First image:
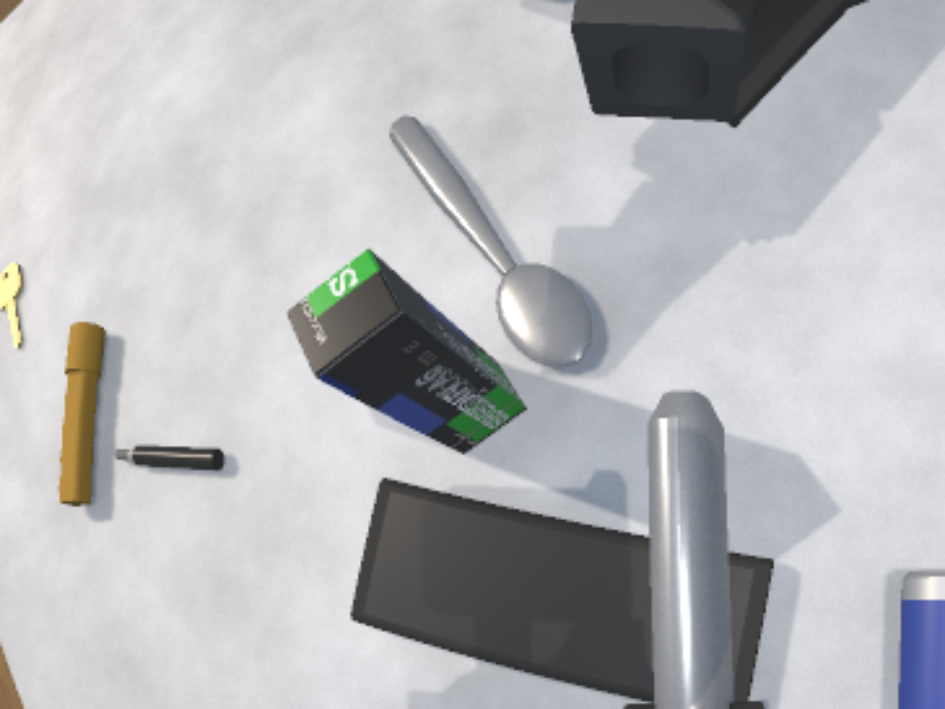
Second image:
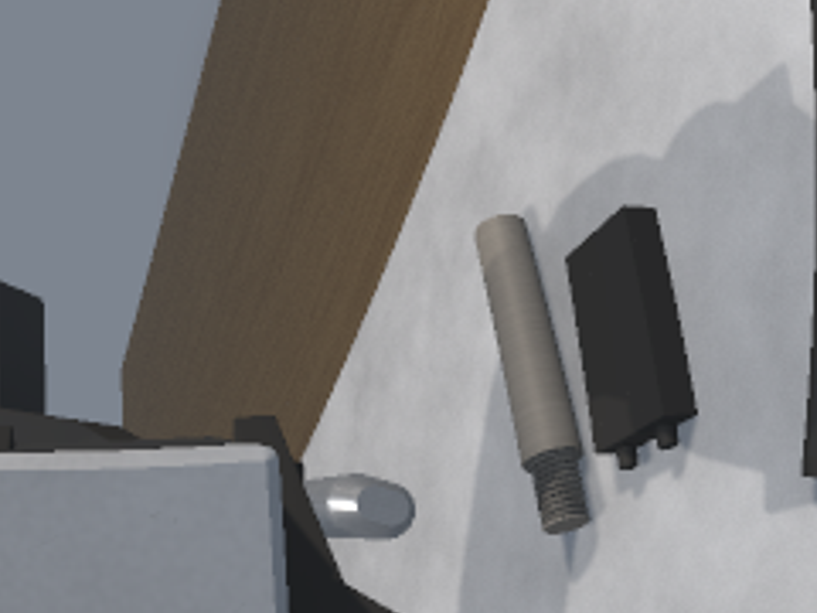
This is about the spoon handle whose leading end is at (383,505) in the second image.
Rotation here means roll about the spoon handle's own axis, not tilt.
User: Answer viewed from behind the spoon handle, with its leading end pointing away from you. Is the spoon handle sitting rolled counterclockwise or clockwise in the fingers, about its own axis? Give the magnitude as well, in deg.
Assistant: 22 degrees counterclockwise

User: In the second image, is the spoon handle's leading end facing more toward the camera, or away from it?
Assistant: Toward

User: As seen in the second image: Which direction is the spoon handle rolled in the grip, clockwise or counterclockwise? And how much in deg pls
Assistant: 22 degrees clockwise
